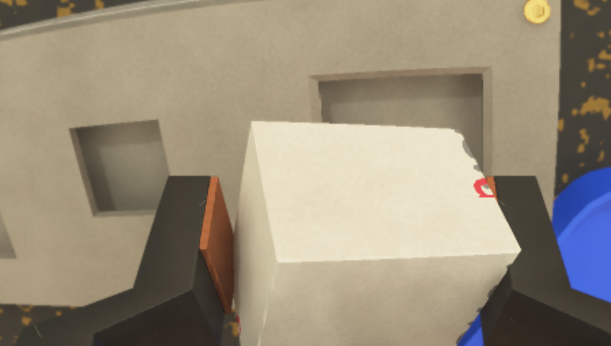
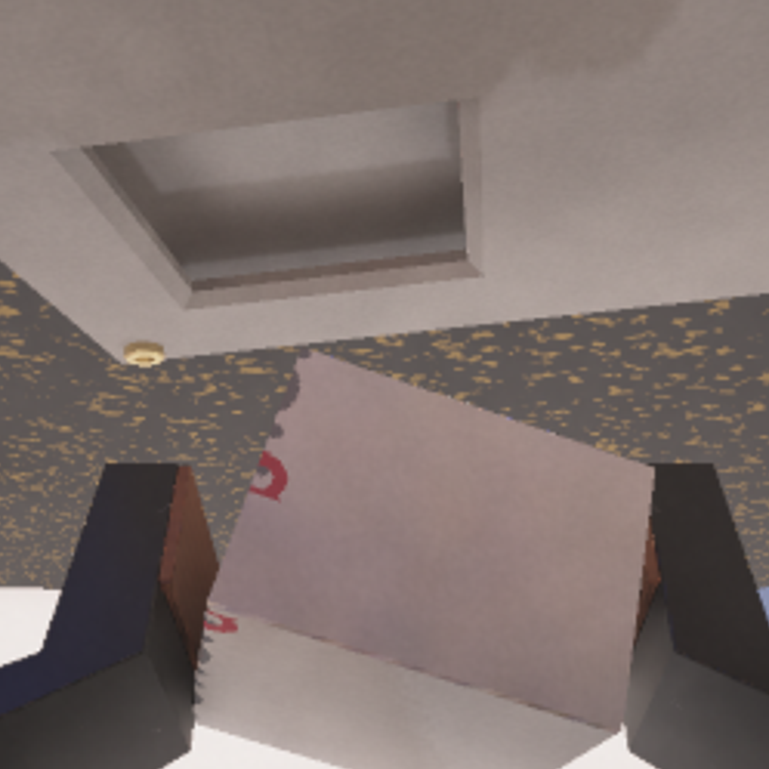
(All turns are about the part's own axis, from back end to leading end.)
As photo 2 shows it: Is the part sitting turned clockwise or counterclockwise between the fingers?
clockwise
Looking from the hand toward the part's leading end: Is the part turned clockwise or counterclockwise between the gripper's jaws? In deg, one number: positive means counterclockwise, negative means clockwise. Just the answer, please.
-14
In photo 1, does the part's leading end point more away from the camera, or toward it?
away
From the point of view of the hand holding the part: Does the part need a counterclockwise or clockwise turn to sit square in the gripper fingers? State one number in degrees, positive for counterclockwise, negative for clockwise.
+14
